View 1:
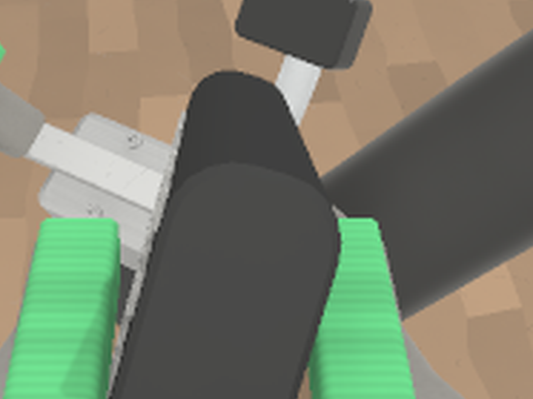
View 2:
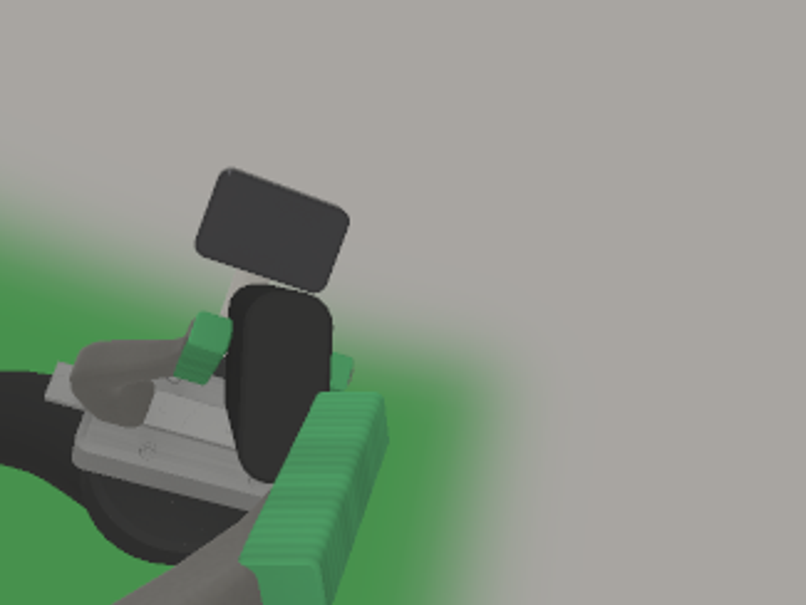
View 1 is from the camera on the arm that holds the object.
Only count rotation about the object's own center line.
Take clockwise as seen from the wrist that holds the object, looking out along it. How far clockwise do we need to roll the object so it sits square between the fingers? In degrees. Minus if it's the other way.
-16

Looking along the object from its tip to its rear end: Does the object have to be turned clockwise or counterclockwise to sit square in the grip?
Clockwise

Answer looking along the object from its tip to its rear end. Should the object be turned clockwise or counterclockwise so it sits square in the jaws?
Clockwise
